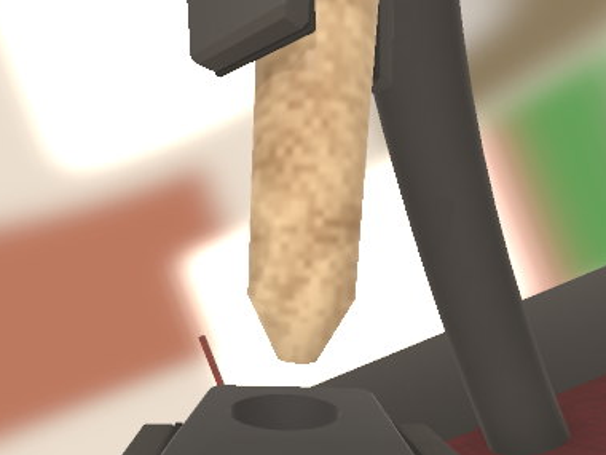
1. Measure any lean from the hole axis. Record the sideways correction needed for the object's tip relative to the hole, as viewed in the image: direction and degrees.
Right, 2°

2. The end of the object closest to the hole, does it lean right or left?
It leans left.

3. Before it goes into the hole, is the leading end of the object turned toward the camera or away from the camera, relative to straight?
away

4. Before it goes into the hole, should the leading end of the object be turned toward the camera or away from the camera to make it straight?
toward

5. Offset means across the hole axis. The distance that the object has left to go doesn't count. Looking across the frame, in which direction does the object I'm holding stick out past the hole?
To the right.

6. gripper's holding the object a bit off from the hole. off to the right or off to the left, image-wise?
to the right

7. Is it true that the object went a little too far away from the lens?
Yes

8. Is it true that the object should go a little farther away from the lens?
No

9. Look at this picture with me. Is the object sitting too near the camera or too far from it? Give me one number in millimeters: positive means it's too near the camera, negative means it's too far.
-5 mm
